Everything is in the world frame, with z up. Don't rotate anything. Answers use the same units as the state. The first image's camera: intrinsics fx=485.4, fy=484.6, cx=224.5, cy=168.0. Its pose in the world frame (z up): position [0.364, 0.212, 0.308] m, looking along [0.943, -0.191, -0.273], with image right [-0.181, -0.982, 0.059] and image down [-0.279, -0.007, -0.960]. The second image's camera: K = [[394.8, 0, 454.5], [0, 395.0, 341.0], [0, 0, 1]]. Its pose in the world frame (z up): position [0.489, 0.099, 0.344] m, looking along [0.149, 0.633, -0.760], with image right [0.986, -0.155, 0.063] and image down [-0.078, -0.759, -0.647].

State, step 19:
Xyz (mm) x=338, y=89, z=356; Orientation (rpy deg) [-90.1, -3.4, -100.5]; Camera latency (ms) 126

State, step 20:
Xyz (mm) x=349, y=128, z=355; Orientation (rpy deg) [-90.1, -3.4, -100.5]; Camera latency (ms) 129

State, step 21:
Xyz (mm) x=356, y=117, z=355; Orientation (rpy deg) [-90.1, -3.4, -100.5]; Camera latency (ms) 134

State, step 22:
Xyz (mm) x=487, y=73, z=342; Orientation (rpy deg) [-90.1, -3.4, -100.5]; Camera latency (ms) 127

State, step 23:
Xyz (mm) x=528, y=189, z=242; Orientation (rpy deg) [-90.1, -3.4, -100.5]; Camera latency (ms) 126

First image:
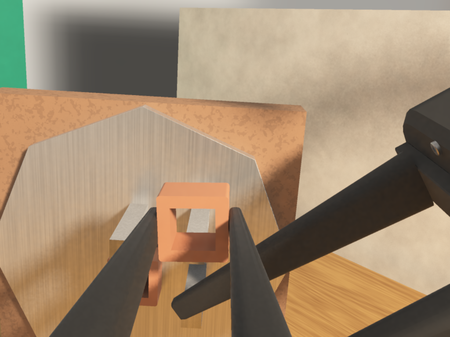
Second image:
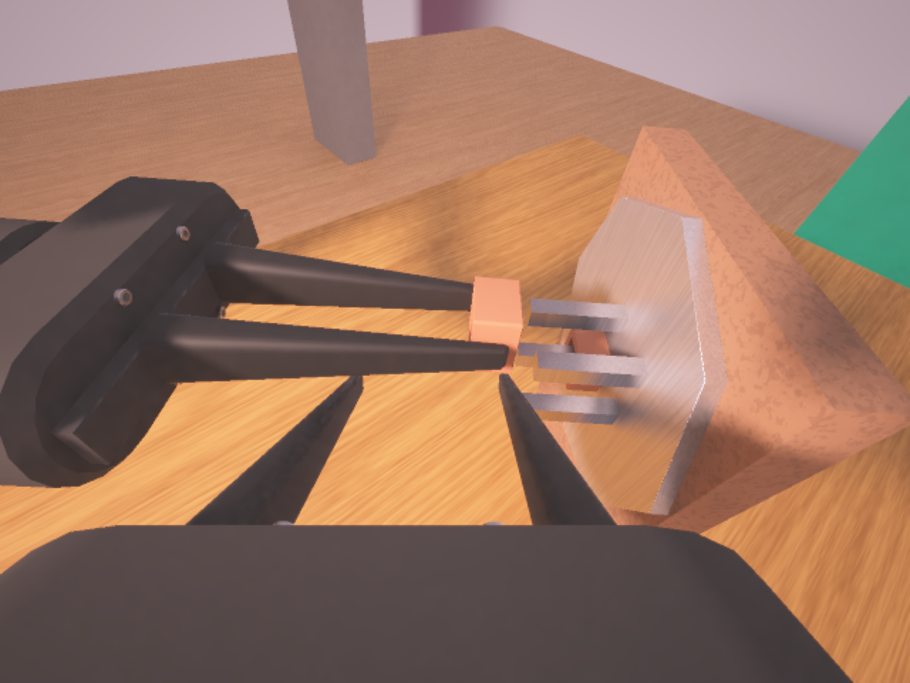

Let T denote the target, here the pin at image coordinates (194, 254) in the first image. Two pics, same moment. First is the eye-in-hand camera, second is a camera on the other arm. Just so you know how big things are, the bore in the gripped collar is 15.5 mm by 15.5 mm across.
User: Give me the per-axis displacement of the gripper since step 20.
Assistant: x=179, y=61, z=-113
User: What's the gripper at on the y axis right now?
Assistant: 189 mm
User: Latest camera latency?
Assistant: 126 ms
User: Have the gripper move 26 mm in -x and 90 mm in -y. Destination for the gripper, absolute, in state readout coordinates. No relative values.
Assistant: x=502, y=99, z=242
